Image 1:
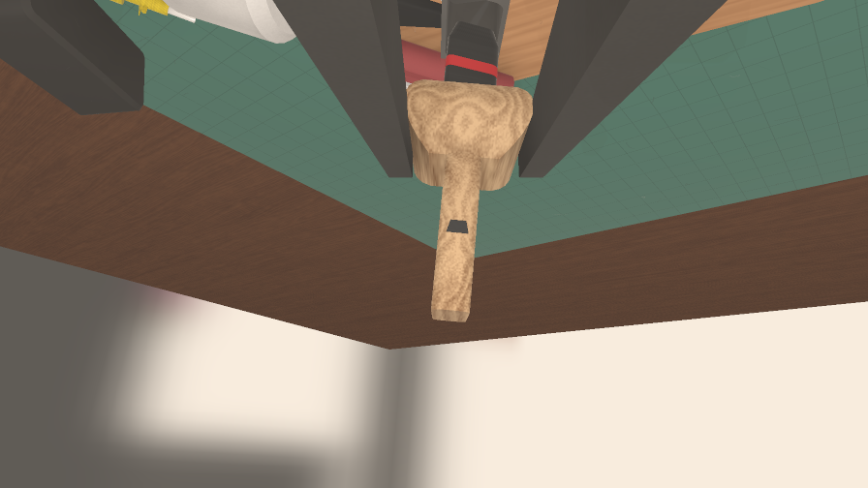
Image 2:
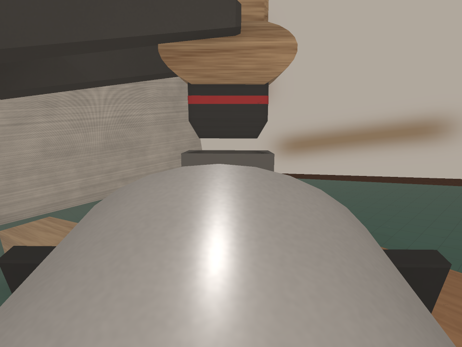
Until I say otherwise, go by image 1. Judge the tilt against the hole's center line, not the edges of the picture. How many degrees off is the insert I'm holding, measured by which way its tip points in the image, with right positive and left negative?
2°
